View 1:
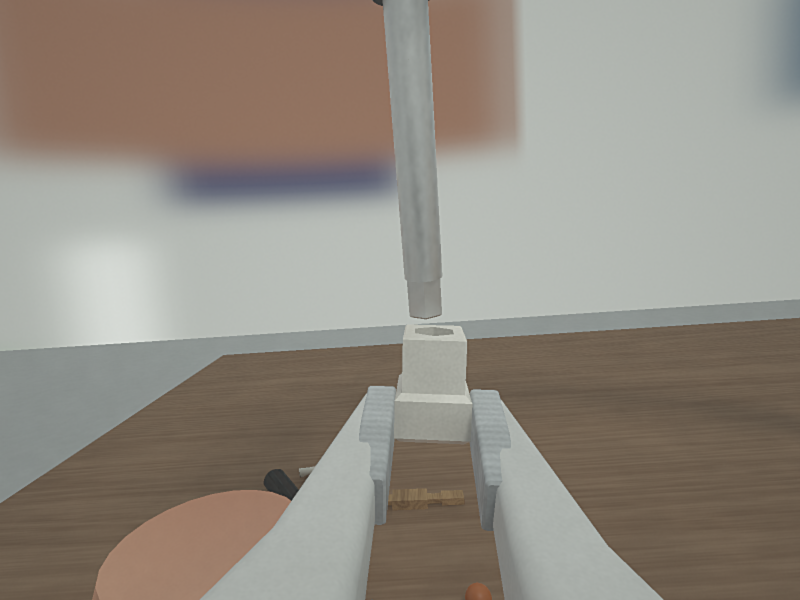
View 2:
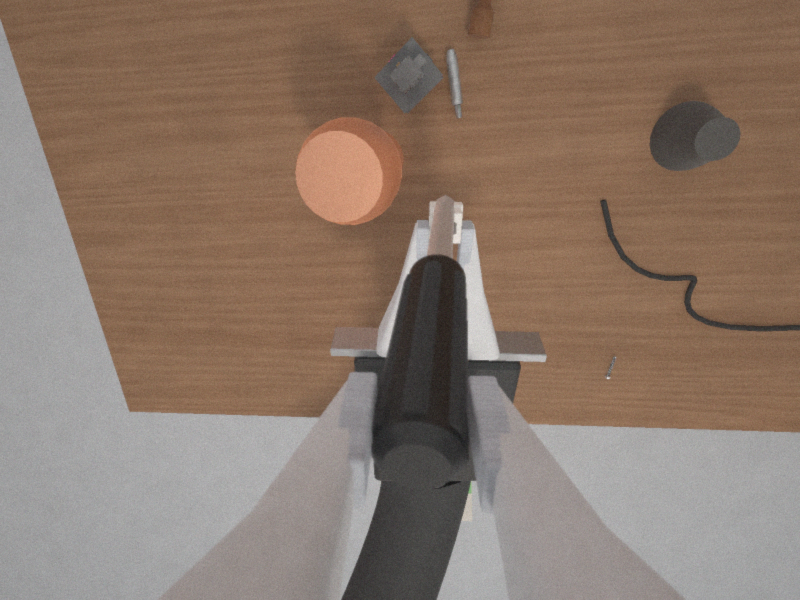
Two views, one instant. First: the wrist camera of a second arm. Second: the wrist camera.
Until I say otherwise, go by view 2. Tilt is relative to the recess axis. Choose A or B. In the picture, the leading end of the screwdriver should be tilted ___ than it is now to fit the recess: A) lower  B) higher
A
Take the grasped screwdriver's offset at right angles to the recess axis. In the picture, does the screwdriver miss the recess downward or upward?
It misses upward in the picture.
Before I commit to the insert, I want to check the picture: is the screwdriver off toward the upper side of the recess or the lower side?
It's off toward the upper side in the picture.
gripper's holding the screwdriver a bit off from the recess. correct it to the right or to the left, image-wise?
to the right
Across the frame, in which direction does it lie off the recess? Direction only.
left
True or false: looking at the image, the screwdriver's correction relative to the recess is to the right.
True
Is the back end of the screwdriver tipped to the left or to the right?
left
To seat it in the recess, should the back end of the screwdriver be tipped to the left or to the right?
right
